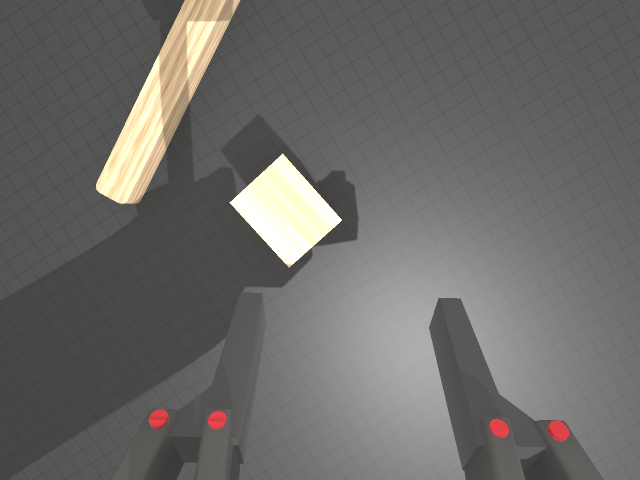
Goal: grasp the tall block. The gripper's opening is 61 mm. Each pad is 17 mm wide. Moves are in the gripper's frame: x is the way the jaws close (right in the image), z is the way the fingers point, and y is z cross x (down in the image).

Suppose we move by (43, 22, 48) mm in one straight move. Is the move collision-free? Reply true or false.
true

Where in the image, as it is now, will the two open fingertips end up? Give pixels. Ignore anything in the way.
(368, 263) and (492, 266)

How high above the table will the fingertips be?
67 mm

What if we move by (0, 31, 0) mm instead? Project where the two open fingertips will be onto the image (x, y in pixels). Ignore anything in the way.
(270, 356) and (418, 360)

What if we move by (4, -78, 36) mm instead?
(273, 46) and (478, 51)

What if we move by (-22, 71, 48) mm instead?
(247, 320) and (353, 323)

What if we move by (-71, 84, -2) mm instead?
(135, 416) and (256, 419)
